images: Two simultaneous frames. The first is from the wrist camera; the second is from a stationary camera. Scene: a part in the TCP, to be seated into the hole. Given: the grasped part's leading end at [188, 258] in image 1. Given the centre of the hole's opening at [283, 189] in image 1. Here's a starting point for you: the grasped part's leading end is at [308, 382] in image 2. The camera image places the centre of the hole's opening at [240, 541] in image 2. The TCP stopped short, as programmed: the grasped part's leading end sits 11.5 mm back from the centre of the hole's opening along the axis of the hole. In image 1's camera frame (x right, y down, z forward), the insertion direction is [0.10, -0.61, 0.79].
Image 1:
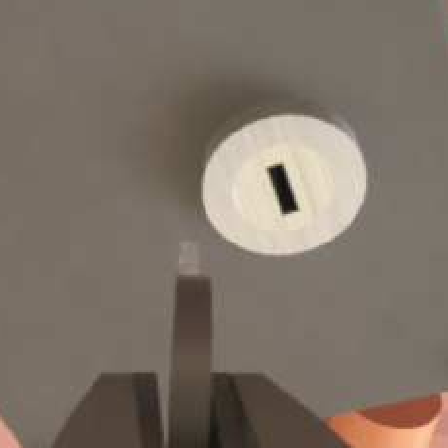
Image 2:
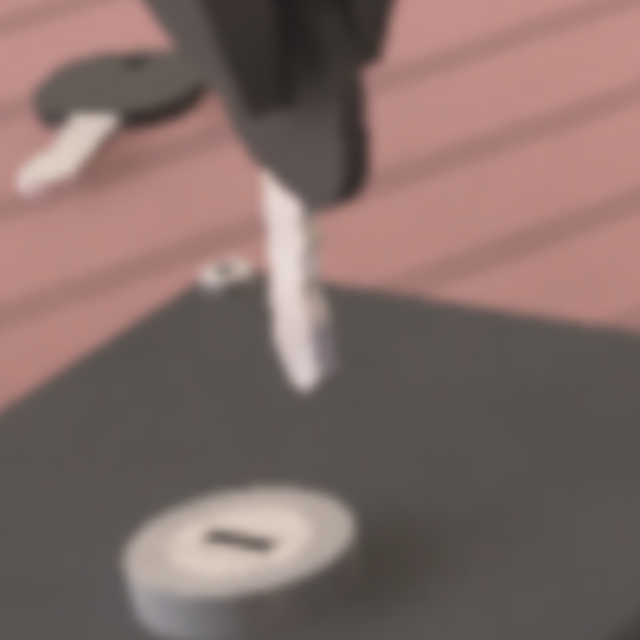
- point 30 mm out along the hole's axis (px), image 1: [304, 329]
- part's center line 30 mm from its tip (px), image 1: [186, 380]
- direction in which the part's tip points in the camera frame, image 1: [0.11, -0.43, 0.90]
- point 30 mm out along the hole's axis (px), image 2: [184, 265]
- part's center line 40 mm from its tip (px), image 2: [284, 33]
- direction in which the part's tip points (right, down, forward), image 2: [-0.09, 0.77, 0.63]
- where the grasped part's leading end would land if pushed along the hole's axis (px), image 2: [328, 484]
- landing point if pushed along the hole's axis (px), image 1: [189, 211]
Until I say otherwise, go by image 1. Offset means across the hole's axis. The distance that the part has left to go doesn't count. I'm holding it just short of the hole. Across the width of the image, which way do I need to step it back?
To the right.
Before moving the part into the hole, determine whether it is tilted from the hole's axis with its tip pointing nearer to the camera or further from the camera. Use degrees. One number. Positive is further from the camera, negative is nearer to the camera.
+12
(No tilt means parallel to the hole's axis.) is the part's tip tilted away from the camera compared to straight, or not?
yes
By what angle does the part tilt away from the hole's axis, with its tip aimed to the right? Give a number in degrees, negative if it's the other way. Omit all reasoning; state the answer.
-1
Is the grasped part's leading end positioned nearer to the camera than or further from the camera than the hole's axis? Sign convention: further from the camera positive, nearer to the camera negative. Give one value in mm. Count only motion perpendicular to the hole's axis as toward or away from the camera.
+2
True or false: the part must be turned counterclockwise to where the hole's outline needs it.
True
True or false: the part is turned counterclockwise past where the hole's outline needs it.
False
